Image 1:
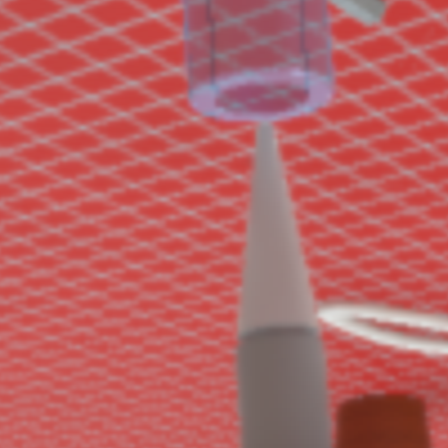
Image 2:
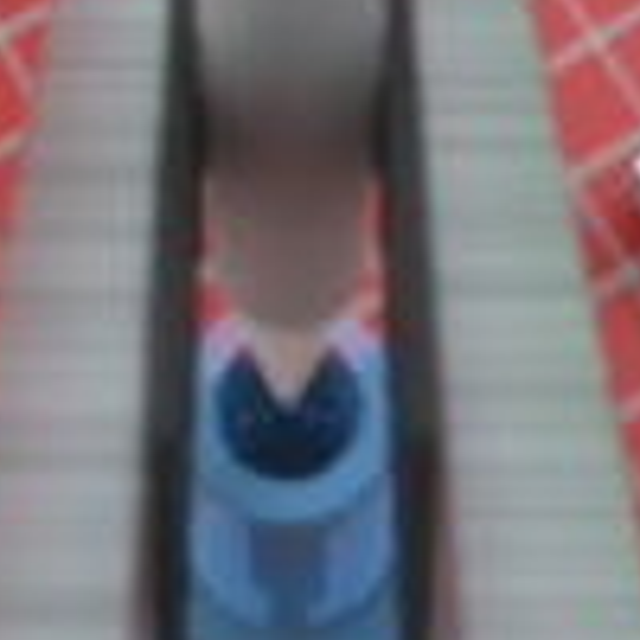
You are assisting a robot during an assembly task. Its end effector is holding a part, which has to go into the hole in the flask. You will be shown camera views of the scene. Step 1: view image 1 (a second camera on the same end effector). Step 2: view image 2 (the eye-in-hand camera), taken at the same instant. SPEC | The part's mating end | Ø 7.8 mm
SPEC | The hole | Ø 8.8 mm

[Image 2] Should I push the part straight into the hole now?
Yes. It's lined up and straight, so slide it straight in.
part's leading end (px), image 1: (265, 126)
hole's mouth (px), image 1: (262, 98)
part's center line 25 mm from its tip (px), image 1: (282, 388)
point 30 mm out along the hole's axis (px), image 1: (285, 413)
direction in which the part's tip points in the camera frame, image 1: [-0.07, -0.97, 0.22]
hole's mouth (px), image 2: (288, 405)
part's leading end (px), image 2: (287, 387)
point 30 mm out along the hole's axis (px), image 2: (287, 206)
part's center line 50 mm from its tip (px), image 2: (291, 11)
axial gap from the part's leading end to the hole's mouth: 2.7 mm
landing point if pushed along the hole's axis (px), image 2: (287, 403)
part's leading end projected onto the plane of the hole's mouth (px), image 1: (263, 99)
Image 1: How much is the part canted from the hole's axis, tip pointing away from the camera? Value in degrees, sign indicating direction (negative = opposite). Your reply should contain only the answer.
0
